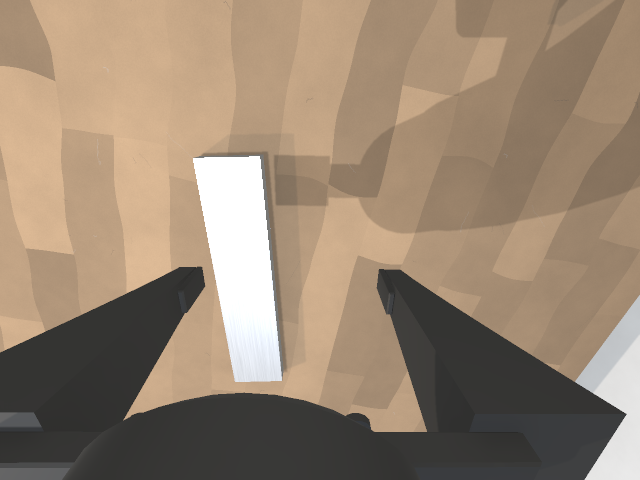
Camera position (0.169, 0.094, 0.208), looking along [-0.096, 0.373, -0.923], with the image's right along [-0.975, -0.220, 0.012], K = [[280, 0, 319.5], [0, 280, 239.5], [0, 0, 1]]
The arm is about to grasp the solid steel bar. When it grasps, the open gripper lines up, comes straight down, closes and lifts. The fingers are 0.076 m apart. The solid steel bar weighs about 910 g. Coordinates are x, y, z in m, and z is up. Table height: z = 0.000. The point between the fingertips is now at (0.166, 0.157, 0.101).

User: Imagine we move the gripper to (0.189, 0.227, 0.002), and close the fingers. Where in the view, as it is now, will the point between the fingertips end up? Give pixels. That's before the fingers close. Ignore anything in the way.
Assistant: (259, 283)

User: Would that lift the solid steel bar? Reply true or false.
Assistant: true
